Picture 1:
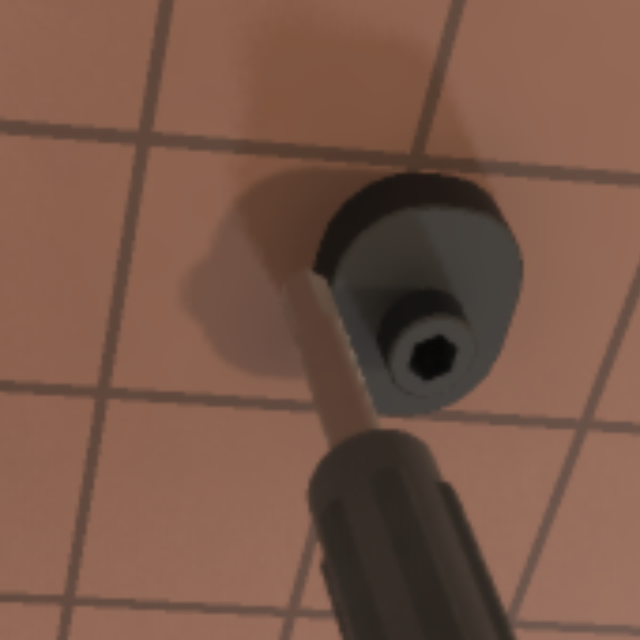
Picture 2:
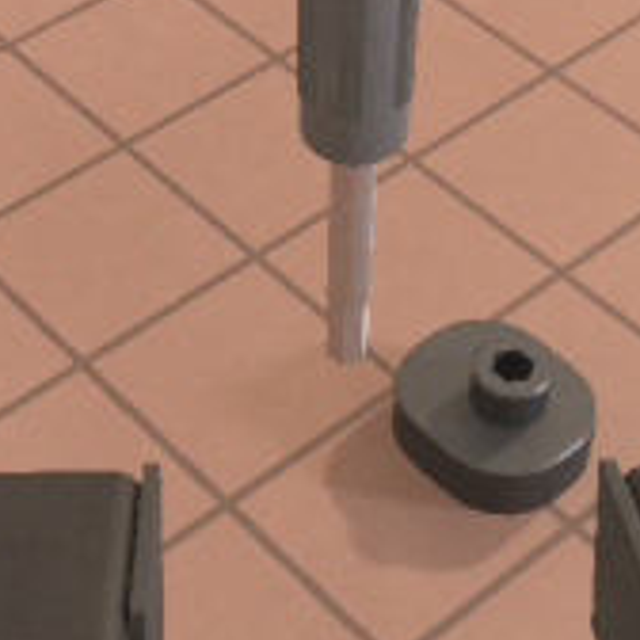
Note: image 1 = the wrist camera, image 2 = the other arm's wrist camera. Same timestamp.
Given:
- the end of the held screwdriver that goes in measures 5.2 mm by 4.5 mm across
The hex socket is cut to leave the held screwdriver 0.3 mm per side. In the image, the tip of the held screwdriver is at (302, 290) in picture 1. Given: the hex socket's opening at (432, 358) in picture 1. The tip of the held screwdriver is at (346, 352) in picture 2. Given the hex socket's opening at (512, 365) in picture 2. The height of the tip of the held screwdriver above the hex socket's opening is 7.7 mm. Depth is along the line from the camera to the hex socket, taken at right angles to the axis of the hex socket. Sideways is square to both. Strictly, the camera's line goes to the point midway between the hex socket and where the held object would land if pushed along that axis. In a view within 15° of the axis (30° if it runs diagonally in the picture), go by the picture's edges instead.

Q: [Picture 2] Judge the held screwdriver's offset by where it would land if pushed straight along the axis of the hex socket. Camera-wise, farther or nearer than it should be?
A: Nearer
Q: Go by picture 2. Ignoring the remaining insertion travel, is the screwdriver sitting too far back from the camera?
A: No.
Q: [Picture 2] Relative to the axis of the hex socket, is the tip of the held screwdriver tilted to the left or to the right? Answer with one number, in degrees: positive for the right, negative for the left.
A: 0
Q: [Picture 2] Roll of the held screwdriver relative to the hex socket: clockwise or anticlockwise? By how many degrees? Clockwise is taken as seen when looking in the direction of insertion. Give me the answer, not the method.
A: Anticlockwise, 8°
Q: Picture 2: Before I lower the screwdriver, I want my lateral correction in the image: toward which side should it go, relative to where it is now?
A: The right.
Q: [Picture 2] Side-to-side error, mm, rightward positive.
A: -21 mm
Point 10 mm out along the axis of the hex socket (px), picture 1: (452, 404)
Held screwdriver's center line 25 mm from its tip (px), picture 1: (347, 416)
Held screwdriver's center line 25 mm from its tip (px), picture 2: (351, 206)
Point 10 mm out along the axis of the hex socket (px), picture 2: (519, 312)
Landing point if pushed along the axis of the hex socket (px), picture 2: (344, 392)
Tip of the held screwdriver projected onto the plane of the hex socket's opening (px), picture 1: (290, 255)
